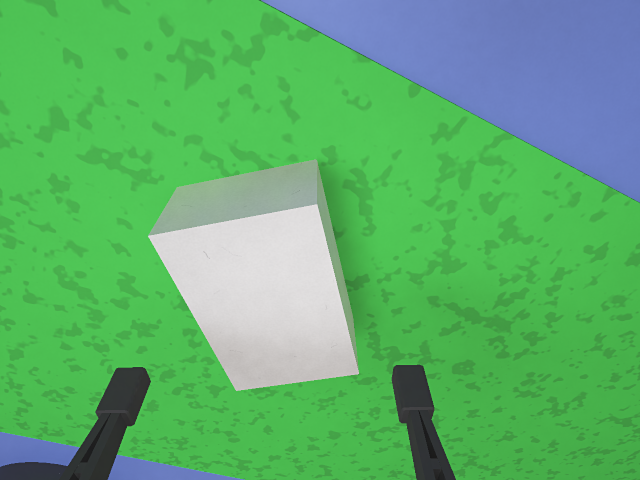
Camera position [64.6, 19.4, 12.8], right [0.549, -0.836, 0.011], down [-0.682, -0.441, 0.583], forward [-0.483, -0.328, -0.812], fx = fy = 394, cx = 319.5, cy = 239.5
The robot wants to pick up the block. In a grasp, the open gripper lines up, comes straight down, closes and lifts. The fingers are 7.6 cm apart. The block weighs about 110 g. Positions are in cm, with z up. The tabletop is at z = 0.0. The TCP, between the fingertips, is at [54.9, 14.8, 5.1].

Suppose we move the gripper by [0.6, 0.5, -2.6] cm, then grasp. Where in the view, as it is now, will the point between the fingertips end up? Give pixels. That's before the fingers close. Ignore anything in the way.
[274, 297]

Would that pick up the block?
Yes

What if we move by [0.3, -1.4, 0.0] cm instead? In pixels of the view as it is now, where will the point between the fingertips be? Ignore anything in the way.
[314, 382]

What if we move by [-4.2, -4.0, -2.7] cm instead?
[307, 400]

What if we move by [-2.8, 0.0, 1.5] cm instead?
[224, 458]

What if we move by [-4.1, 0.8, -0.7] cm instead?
[199, 407]

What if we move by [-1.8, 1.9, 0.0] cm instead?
[191, 382]

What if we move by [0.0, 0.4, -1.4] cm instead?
[264, 333]

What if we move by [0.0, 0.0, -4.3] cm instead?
[280, 280]

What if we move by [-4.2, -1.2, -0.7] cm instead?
[246, 423]
